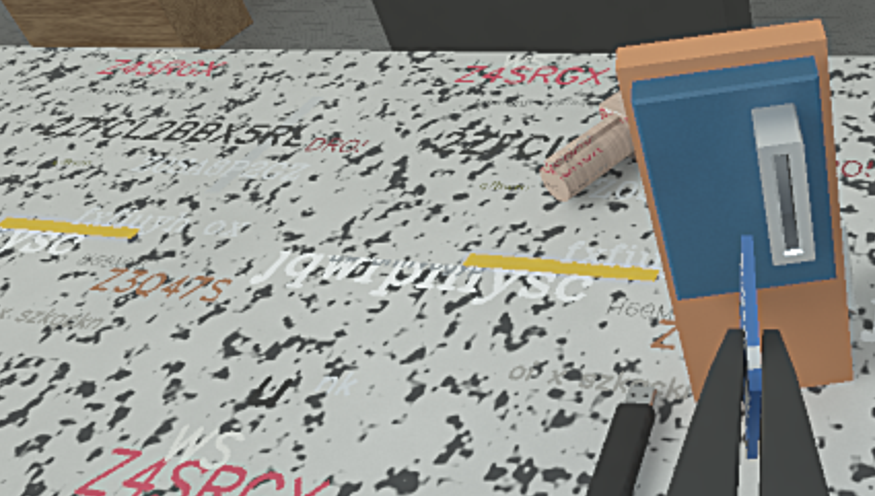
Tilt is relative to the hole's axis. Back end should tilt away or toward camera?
toward
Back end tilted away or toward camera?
away
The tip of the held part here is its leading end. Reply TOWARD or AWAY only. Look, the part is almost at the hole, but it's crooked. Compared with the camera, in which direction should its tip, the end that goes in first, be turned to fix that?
AWAY
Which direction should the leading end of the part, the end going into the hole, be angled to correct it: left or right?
left
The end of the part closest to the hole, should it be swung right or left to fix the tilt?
It should be swung left.
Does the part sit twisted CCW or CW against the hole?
It sits twisted 8° CW.
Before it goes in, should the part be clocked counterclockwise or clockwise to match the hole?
counterclockwise
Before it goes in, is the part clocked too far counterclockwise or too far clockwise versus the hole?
clockwise
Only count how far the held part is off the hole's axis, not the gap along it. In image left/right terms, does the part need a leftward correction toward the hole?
No
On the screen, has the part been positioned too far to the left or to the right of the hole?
It has been positioned too far to the left.
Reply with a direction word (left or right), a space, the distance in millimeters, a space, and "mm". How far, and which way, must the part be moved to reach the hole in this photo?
right 10 mm
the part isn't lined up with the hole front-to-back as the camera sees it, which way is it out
back, away from the camera
